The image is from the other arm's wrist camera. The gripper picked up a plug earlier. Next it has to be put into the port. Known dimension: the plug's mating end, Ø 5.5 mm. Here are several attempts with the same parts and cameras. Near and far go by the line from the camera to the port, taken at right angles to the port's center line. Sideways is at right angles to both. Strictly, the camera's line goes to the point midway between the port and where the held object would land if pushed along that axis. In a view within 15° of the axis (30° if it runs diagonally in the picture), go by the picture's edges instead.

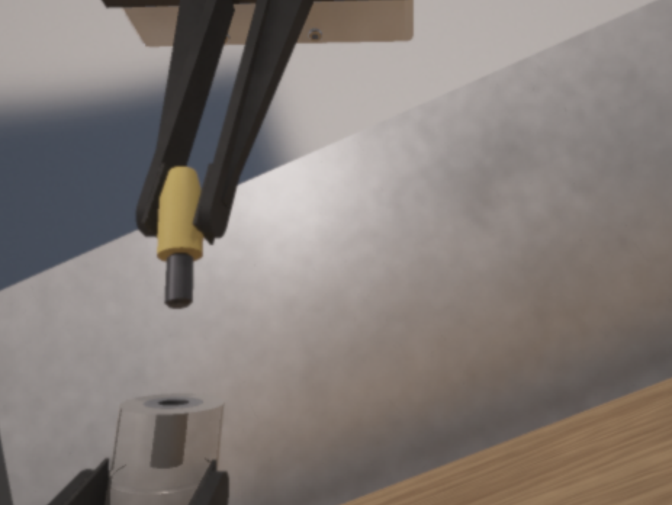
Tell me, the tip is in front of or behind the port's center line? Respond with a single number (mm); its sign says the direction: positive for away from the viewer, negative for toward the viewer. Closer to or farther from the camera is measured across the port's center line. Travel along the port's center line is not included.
-3.3
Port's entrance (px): (173, 402)
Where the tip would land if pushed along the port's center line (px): (166, 406)

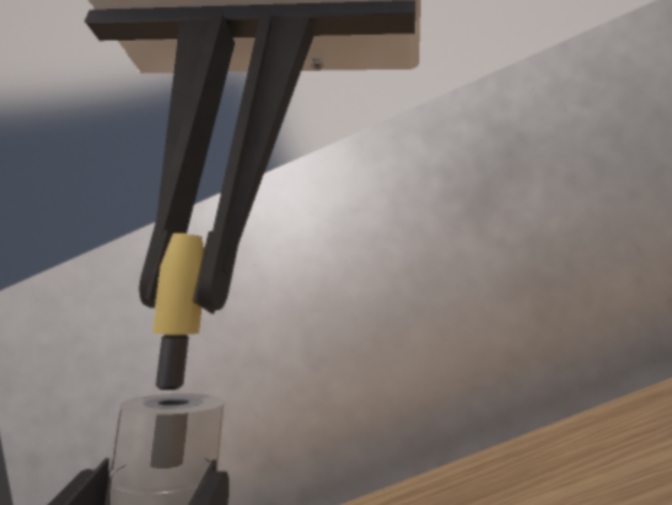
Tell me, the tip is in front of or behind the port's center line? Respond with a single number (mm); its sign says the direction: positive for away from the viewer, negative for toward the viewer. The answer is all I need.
+2.1
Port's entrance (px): (173, 402)
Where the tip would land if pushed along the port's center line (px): (167, 400)

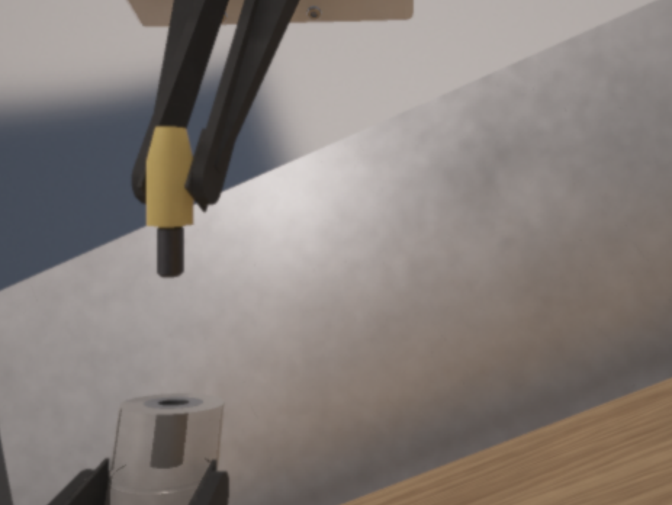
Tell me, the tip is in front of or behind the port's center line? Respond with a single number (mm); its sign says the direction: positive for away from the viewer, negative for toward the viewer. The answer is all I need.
+1.9
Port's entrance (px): (173, 402)
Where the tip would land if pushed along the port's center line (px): (154, 401)

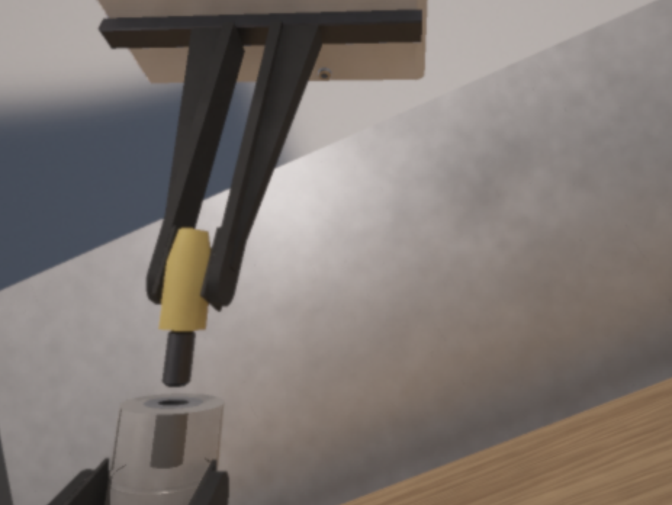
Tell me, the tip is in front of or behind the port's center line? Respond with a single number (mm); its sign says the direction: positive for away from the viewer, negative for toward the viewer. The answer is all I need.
0.0
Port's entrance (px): (173, 402)
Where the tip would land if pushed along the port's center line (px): (173, 402)

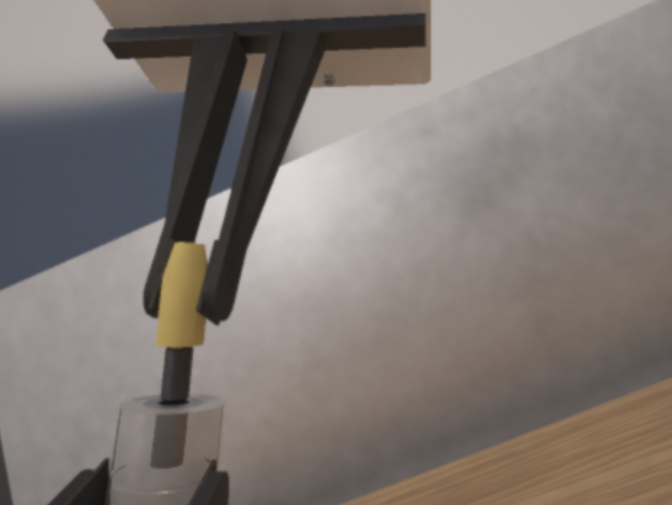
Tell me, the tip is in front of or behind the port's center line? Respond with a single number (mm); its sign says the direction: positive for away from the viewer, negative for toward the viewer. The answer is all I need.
+0.2
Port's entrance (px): (173, 402)
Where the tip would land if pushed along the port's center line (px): (174, 402)

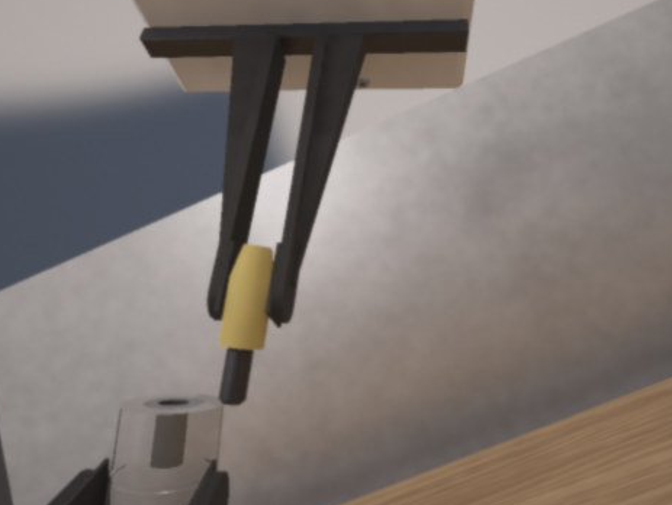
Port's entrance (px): (173, 402)
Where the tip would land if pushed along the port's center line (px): (231, 404)

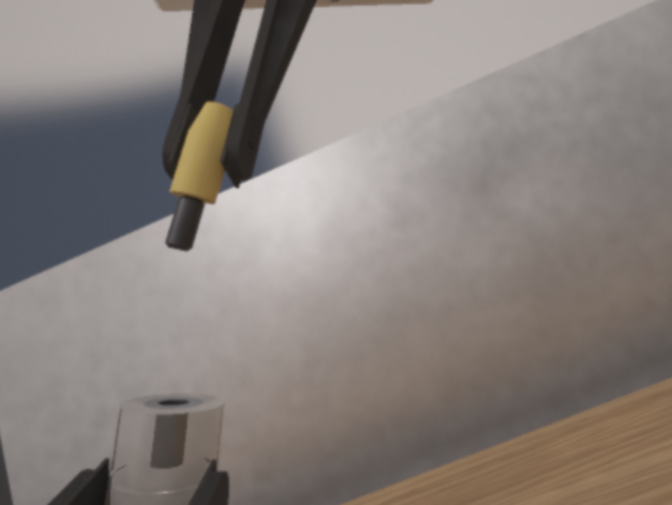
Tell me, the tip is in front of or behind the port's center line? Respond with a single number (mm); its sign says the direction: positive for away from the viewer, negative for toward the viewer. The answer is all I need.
-5.5
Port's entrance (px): (173, 402)
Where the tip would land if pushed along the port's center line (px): (157, 409)

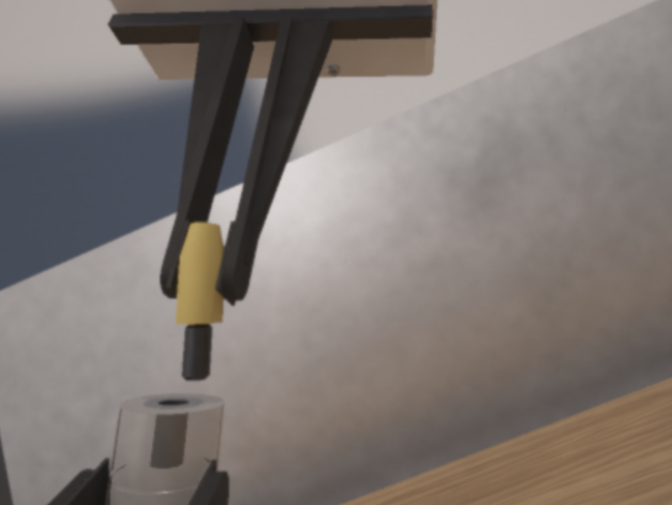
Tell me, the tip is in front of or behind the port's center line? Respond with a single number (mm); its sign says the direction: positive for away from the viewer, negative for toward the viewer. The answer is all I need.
-1.8
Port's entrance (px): (173, 402)
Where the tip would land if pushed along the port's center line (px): (193, 404)
